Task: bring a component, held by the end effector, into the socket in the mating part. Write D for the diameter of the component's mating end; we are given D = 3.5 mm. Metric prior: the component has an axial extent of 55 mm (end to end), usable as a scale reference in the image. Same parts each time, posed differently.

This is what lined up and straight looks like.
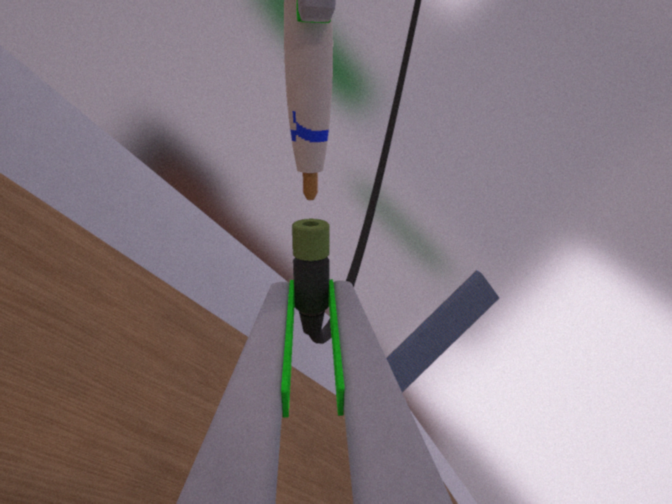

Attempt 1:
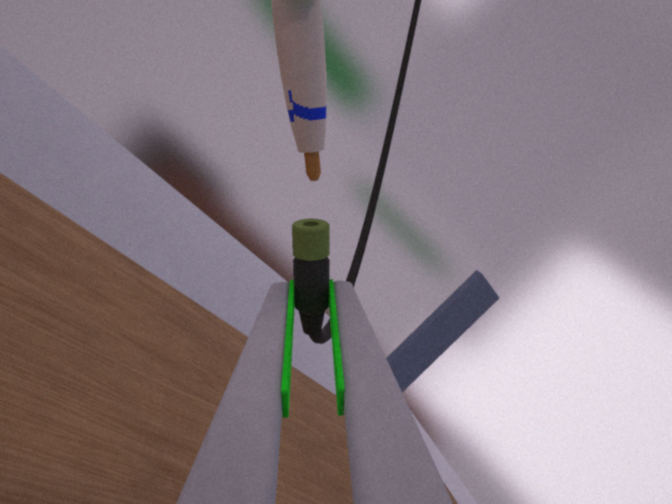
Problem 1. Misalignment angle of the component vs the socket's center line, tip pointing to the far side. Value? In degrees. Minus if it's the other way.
-1
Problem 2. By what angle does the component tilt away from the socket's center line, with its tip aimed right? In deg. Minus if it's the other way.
5
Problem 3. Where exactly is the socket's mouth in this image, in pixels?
(310, 223)
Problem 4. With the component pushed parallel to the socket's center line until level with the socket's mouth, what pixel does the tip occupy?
(314, 222)

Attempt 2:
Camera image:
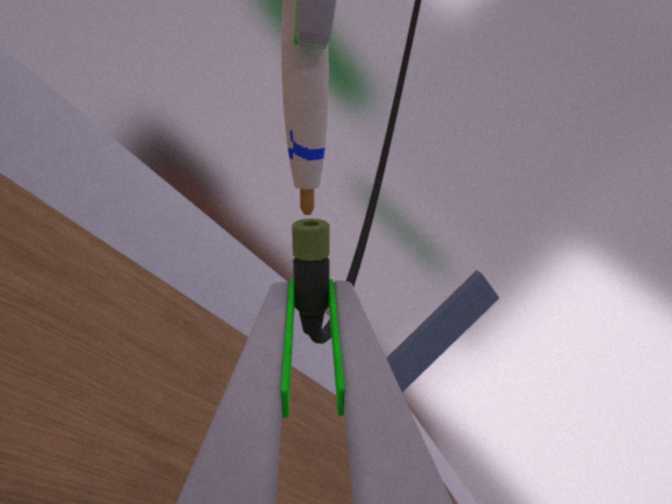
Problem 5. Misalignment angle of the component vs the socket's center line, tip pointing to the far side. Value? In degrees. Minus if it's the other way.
0
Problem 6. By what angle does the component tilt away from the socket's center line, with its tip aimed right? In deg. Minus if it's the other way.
0
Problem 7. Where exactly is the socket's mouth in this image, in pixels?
(310, 223)
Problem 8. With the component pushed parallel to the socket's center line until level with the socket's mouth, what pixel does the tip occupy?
(307, 221)

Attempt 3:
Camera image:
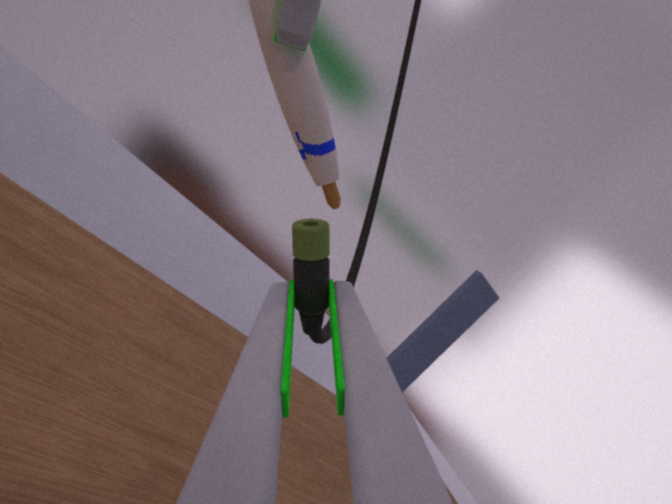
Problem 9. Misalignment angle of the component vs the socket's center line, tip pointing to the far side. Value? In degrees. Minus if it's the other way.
1
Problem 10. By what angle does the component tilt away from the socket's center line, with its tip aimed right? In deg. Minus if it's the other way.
18
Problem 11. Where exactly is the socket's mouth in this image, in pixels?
(310, 223)
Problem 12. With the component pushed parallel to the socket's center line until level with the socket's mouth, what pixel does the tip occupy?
(336, 221)

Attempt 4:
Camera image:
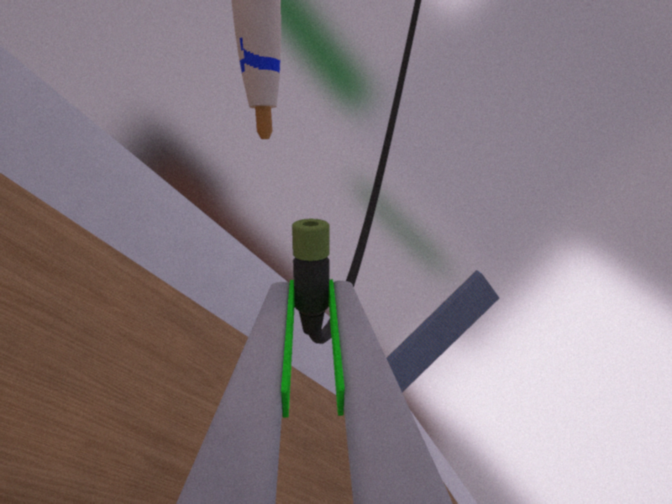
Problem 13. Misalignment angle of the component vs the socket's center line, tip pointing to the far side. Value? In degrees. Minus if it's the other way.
-10
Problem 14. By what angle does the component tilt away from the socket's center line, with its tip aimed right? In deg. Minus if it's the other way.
1
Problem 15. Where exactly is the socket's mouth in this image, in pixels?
(310, 223)
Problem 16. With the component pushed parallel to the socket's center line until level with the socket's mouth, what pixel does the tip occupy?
(269, 224)

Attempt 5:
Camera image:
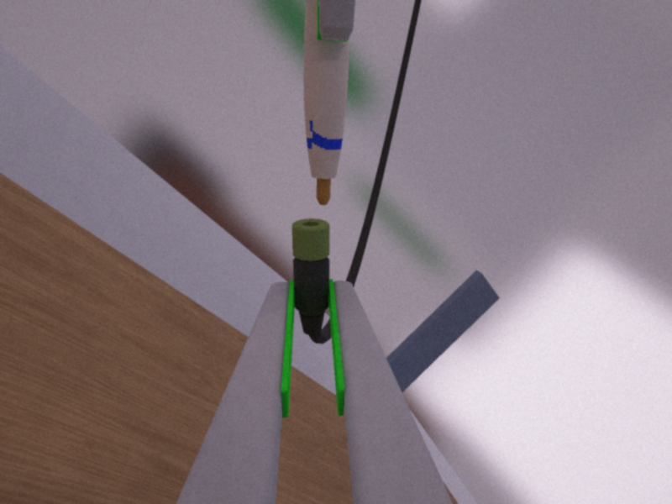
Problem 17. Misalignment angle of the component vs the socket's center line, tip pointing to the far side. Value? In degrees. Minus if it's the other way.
-3
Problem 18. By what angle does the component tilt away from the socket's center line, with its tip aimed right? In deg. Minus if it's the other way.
-1
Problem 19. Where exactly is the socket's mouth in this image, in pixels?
(310, 223)
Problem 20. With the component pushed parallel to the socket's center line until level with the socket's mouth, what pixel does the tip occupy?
(323, 218)
